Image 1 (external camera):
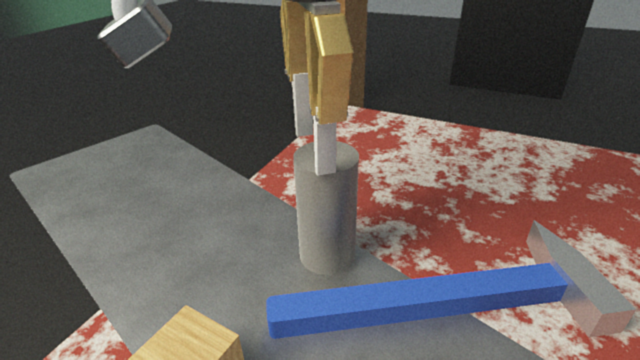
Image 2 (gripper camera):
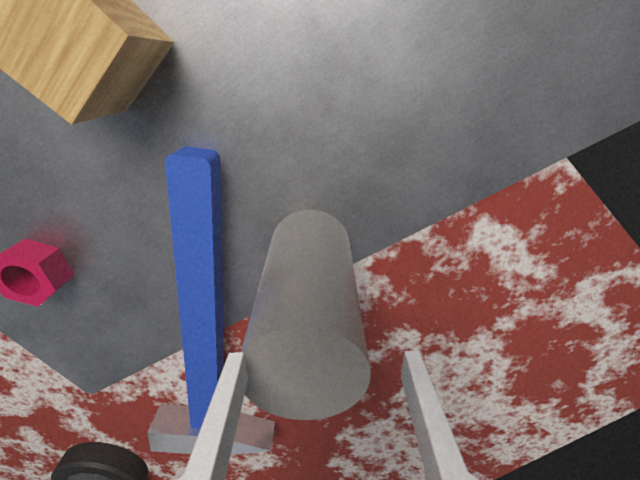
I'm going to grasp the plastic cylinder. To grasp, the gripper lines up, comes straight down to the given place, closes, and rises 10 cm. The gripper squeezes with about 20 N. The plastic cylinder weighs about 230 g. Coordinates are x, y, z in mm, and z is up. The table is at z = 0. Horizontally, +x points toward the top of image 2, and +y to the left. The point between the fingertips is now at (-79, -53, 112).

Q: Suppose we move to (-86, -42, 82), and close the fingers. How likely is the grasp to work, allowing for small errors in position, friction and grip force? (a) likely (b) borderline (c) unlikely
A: b

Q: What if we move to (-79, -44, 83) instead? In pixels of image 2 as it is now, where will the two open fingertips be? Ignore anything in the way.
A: (239, 317) and (370, 315)

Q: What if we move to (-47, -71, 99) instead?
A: (289, 279) and (449, 277)

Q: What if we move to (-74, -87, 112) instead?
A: (332, 356) and (492, 354)
